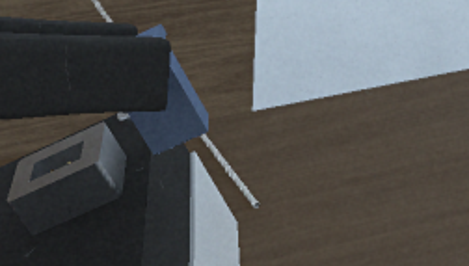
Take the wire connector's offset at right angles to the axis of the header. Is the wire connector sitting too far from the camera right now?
No
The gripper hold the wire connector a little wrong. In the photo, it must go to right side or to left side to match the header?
Left side
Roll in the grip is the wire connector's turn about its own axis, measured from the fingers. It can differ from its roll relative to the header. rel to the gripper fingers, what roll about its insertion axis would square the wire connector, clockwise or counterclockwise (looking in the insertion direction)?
counterclockwise
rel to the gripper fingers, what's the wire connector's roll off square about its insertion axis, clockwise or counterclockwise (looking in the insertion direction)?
clockwise
